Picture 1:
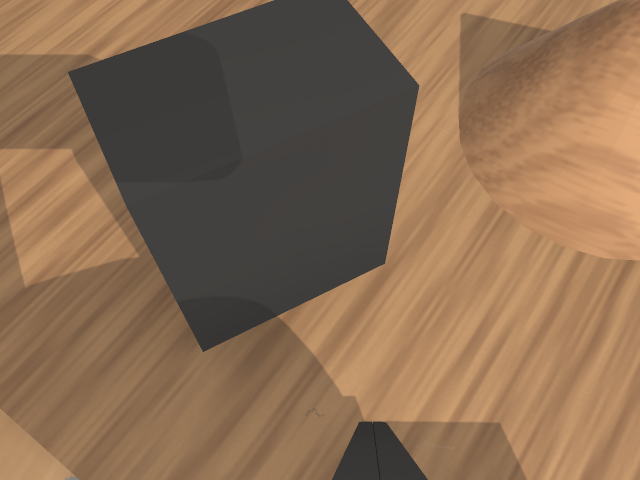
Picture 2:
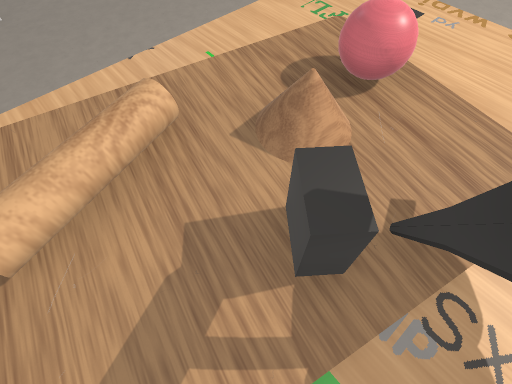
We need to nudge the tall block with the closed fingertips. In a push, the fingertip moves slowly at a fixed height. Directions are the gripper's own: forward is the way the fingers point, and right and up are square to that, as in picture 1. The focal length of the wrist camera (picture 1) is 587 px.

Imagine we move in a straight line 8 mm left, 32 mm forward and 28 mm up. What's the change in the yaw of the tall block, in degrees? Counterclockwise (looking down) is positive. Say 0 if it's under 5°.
13

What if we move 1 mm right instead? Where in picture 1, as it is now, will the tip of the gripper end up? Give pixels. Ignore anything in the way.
(378, 428)
